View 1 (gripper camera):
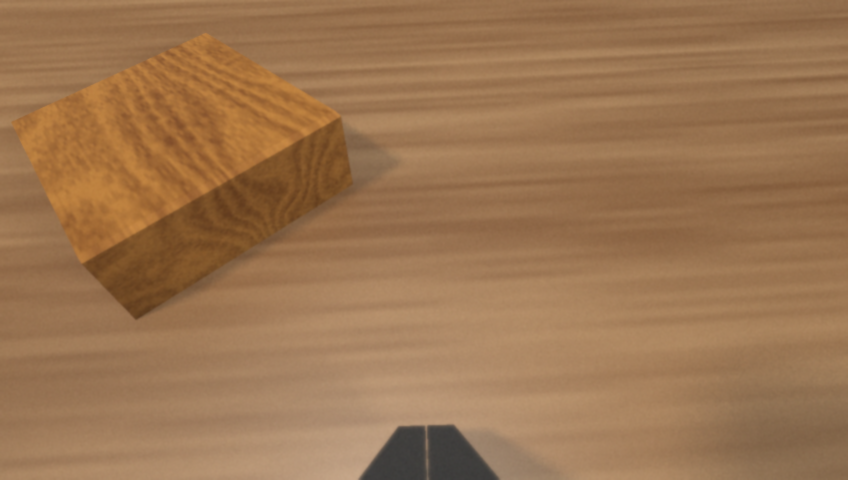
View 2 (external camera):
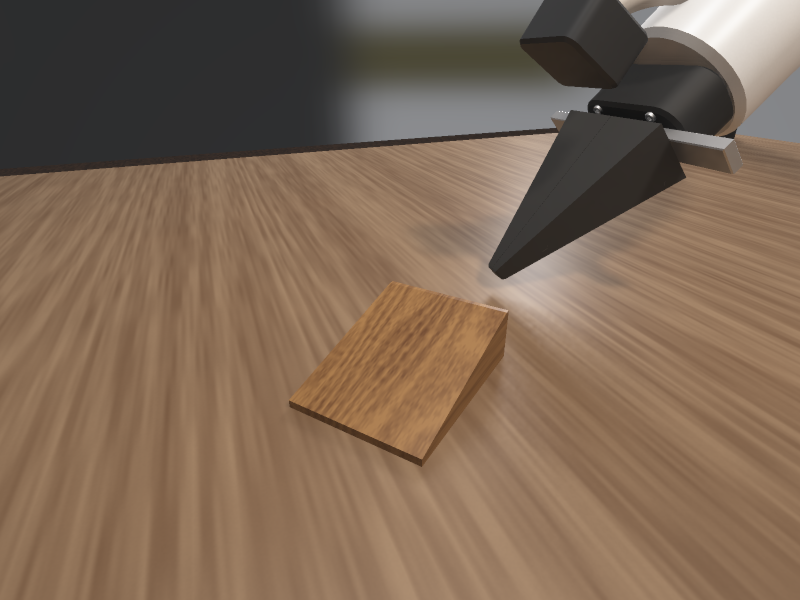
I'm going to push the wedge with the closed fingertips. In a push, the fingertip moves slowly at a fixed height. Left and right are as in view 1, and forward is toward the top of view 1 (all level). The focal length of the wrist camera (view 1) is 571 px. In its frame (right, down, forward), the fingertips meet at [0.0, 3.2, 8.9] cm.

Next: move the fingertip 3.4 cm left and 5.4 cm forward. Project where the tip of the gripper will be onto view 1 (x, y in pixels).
[264, 179]

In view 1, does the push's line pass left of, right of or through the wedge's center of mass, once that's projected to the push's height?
Right of it

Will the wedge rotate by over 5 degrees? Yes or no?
Yes
